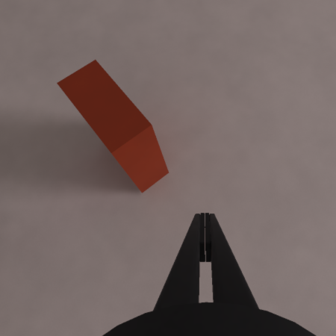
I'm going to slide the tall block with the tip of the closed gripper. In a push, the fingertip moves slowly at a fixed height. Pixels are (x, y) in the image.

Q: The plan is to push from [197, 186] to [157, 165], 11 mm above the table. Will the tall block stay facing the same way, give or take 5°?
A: Yes

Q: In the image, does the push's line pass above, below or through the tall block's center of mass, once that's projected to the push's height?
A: Through it

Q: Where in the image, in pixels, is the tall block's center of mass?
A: [121, 135]

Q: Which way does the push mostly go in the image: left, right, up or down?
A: left
